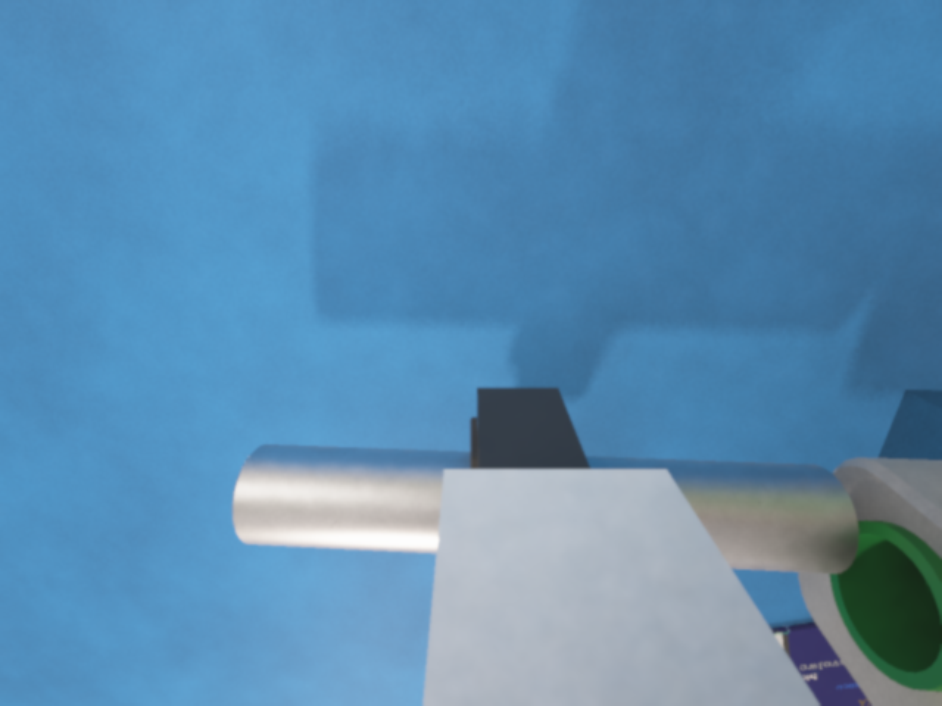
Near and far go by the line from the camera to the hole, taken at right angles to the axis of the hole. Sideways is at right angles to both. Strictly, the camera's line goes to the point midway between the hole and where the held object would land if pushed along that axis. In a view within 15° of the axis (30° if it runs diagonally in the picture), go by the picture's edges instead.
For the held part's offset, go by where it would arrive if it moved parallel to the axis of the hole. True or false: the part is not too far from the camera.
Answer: False
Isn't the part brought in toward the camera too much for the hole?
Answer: No
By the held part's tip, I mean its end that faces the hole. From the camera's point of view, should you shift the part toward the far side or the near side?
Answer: The near side
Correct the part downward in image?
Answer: Yes
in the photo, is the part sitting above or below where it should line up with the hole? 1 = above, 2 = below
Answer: 1
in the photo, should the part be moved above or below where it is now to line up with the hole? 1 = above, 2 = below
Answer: 2
